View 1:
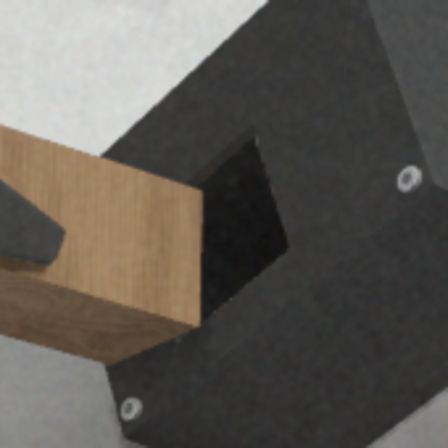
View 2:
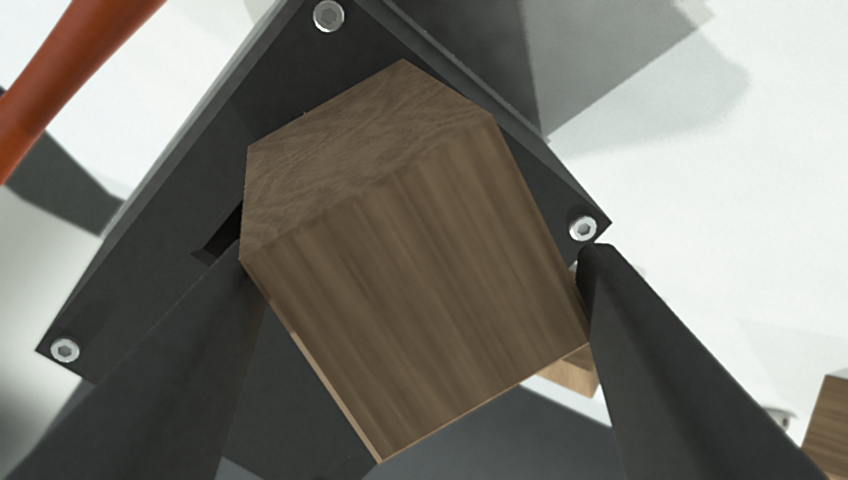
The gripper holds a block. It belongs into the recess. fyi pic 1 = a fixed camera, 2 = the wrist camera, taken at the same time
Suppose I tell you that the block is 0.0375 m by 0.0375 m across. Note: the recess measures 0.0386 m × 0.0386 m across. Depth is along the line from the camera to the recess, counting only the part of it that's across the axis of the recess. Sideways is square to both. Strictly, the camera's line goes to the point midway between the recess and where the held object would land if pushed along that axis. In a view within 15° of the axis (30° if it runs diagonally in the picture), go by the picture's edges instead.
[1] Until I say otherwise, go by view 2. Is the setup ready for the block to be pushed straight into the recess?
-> Not yet. Swing the block's back end 4.7° to the left and 5.1° away from the viewer, pivoting on its tip. Roll it 22.0° anticlockwise, as seen from its back end. Move the block 11.2 mm to the left and 15.9 mm away from the viewer. Then guide it straight in.

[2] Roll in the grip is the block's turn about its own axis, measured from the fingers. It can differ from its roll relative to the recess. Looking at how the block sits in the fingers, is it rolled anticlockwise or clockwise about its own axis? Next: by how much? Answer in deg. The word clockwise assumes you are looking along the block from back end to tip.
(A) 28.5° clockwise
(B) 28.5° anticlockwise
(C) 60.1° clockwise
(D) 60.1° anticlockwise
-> B
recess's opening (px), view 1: (214, 234)
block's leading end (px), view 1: (157, 280)
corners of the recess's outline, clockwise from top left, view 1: (148, 223), (248, 133), (285, 246), (179, 334)
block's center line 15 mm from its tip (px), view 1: (112, 266)
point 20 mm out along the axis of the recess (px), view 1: (159, 209)
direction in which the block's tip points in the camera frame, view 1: [0.84, 0.17, 0.52]
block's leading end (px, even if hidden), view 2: (368, 175)
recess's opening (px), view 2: (320, 238)
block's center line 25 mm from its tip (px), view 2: (384, 207)
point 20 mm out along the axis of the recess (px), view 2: (320, 278)
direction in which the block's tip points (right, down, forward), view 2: [-0.19, -0.32, 0.93]
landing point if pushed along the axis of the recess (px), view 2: (367, 171)
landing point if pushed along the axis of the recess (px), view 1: (165, 283)

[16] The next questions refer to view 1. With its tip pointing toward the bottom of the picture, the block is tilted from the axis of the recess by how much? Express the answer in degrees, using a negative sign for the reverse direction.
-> -5.5
